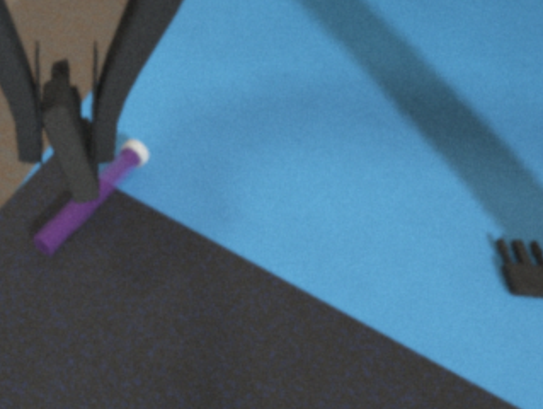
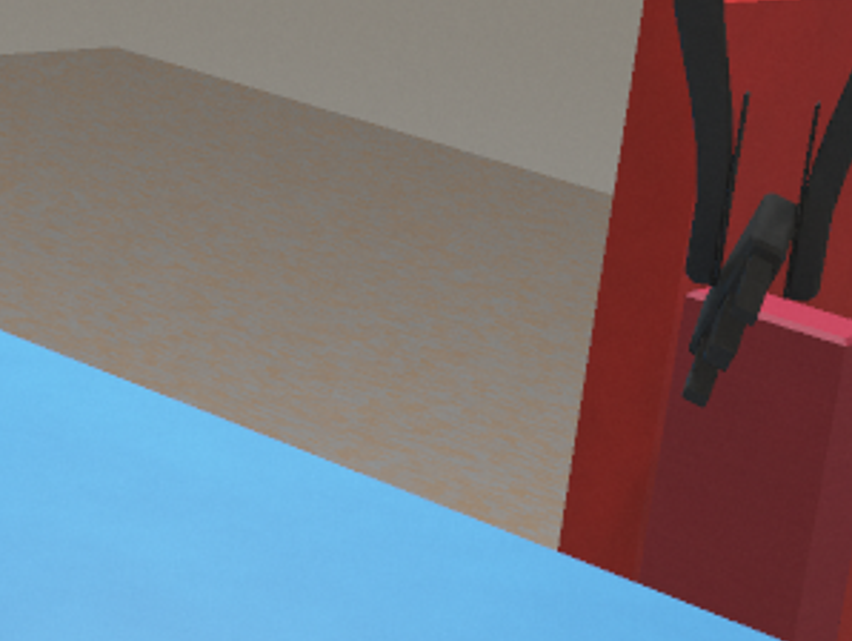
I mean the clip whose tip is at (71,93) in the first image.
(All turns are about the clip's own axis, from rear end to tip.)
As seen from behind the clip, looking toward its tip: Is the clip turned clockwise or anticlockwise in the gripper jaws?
anticlockwise
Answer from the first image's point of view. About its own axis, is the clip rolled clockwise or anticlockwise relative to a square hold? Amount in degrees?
19° anticlockwise
